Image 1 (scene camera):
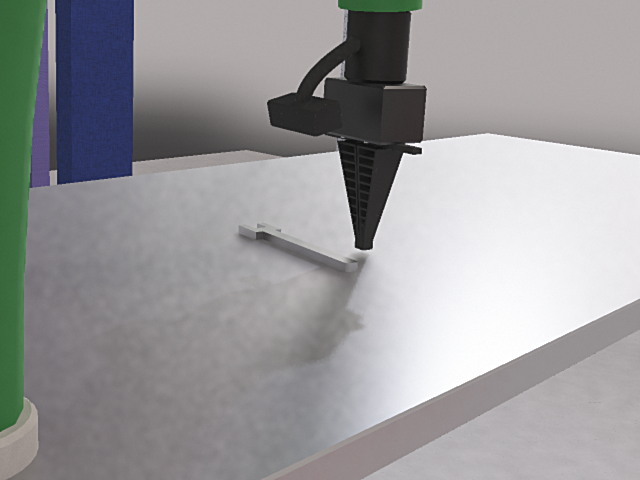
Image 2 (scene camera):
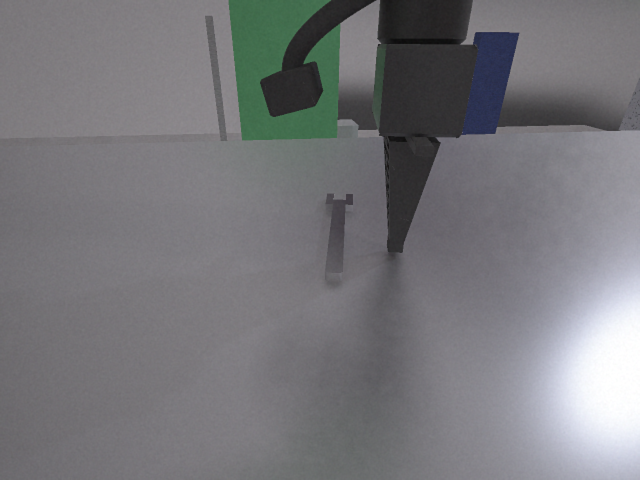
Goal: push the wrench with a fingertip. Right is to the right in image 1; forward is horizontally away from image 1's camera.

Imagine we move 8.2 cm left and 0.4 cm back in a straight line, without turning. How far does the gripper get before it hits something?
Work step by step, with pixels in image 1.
Path of the gripper's tip: [363, 248] to [277, 244]
Height above the table: 0.4 cm to 0.4 cm
After 4.6 cm, a finger hits the wrench at [306, 242].
Answer: About 4.6 cm
